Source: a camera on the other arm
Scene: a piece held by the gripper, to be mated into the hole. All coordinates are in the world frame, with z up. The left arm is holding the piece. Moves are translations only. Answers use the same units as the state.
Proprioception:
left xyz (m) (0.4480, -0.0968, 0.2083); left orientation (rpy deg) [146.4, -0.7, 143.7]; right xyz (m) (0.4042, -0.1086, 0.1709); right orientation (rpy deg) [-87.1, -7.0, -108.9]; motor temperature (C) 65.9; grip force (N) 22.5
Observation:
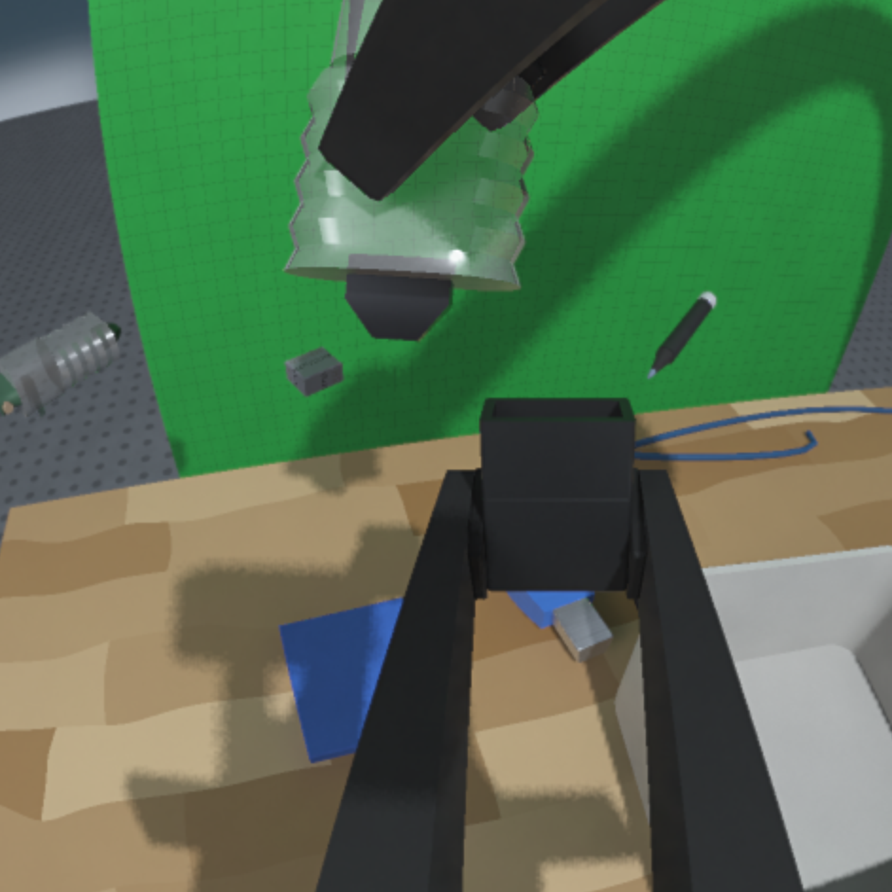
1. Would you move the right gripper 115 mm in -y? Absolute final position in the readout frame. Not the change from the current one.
(0.4042, -0.2236, 0.1709)
